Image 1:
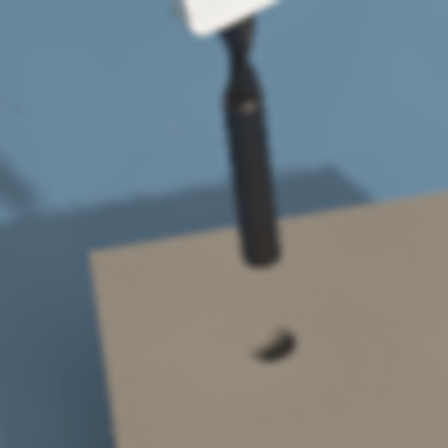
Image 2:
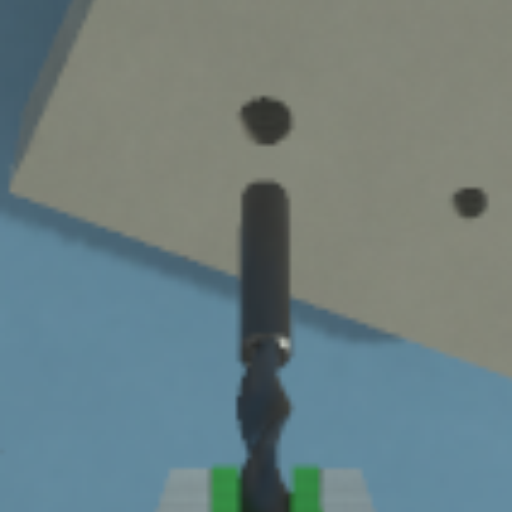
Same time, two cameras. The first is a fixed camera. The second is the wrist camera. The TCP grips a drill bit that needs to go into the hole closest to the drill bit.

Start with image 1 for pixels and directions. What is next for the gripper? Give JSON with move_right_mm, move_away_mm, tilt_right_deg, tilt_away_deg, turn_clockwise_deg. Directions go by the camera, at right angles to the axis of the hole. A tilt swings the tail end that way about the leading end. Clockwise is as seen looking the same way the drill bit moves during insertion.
{"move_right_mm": 0.0, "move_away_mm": 0.0, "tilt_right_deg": 0, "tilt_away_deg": 0, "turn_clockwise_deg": 0}
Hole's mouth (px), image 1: (272, 344)
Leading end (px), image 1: (261, 257)
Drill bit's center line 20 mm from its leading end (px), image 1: (246, 128)
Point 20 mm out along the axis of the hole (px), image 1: (257, 222)
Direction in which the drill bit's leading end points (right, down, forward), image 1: [0.07, 0.82, 0.57]
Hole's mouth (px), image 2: (264, 121)
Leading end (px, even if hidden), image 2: (264, 197)
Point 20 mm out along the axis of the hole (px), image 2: (264, 230)
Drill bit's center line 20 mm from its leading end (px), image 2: (264, 320)
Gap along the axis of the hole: 14.3 mm
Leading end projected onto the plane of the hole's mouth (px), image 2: (264, 121)
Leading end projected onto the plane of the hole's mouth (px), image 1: (272, 344)
